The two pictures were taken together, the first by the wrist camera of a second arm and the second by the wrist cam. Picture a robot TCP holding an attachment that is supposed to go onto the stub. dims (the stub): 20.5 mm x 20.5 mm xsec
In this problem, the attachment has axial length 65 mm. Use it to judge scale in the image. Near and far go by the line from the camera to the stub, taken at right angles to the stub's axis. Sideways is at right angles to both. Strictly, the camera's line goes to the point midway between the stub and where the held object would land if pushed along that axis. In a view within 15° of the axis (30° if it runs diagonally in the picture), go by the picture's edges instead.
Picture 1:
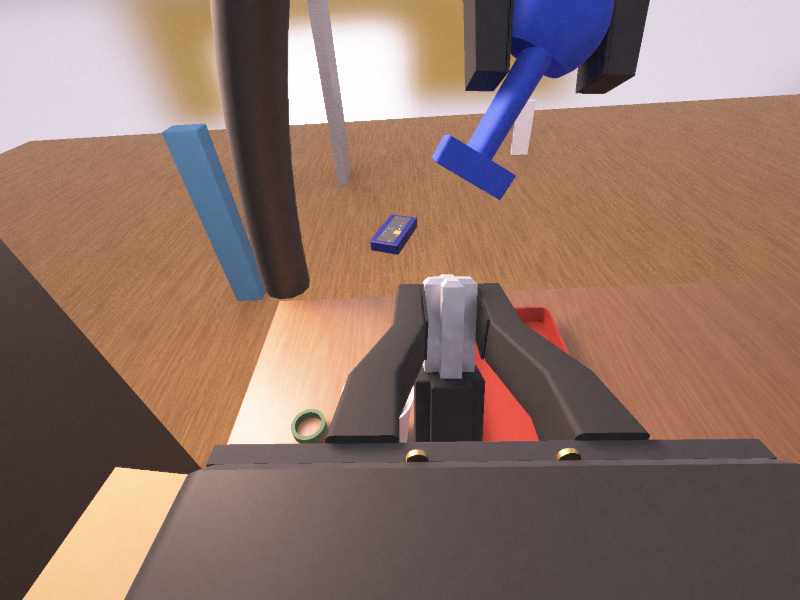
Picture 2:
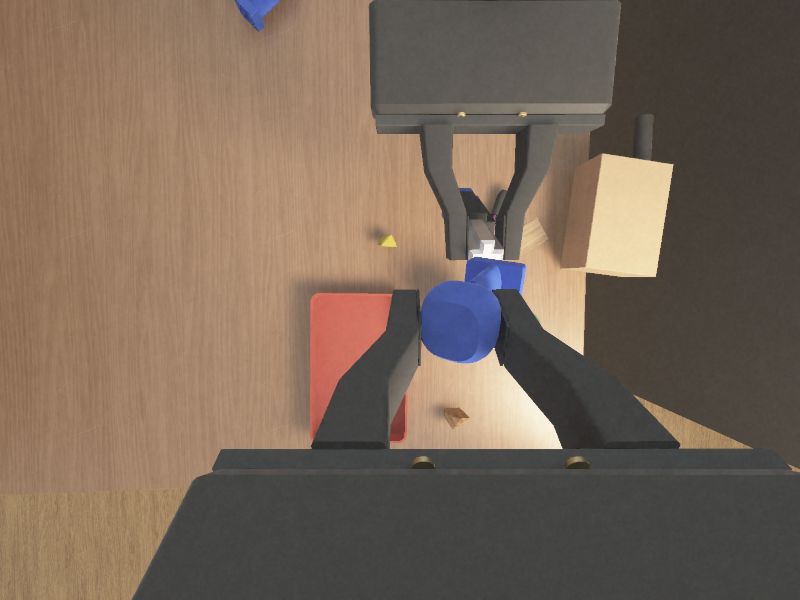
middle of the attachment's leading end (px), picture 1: (463, 177)
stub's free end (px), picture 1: (450, 277)
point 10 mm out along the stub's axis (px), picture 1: (450, 252)
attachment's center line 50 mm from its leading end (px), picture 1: (547, 35)
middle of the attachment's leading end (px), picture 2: (495, 285)
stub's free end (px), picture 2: (486, 257)
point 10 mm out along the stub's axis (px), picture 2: (490, 264)
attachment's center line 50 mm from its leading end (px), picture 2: (462, 318)
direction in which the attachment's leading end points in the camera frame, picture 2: [0.47, -0.28, 0.84]
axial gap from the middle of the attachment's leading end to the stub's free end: 37.9 mm
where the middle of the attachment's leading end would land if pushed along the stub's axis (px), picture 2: (480, 254)
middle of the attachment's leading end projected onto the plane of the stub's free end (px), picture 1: (460, 278)
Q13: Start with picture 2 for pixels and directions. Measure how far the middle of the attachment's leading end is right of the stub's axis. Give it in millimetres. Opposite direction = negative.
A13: -2.5
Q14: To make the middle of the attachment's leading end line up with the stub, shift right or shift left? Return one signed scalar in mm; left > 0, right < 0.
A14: -2.5
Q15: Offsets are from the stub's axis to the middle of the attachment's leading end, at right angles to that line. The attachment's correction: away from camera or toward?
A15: Away from the camera.
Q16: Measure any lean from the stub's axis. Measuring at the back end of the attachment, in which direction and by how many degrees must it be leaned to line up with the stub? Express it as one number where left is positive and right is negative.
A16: -19°
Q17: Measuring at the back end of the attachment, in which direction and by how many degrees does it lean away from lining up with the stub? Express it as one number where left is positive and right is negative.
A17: +19°
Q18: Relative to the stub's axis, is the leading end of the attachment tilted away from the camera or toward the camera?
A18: away
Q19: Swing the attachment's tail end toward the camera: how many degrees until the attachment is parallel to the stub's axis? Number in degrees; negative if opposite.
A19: -25
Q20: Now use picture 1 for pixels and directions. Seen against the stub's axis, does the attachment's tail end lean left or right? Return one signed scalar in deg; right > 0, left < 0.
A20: +30
